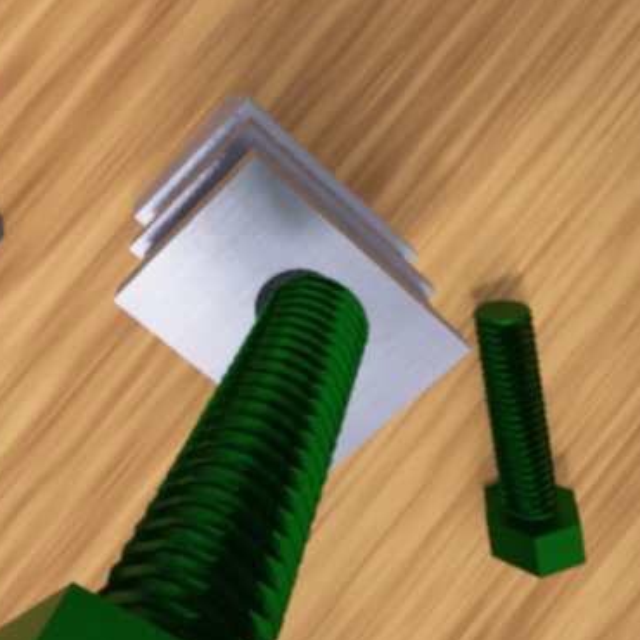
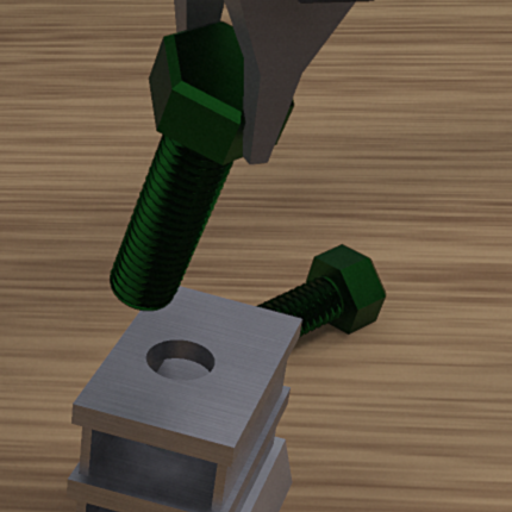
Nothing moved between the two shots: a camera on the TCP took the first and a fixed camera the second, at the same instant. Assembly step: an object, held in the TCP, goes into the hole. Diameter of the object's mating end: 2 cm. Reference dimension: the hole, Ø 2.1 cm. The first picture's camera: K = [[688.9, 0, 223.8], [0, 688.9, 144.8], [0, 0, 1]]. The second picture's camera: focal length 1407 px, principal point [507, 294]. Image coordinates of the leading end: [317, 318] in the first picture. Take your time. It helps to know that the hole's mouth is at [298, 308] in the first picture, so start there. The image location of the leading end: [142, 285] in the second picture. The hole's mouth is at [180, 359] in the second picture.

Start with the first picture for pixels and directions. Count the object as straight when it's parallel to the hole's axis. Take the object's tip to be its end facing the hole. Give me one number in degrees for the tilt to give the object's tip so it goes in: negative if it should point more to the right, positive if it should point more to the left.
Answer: +20°

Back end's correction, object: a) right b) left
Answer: a

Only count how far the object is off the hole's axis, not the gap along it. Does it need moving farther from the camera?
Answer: Yes.

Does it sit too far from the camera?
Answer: No.

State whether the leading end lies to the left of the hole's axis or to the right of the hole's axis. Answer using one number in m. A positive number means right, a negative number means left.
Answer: 0.0035

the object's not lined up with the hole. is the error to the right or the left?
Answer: to the right
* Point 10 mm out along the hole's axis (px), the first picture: [302, 331]
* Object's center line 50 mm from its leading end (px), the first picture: [227, 528]
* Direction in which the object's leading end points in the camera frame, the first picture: [0.35, -0.30, 0.89]
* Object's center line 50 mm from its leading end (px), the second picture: [187, 174]
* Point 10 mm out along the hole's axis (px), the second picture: [183, 333]
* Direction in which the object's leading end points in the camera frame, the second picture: [-0.42, 0.59, 0.69]
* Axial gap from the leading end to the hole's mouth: 0.0300 m
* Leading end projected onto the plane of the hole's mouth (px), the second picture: [134, 368]
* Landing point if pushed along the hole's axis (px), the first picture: [300, 251]
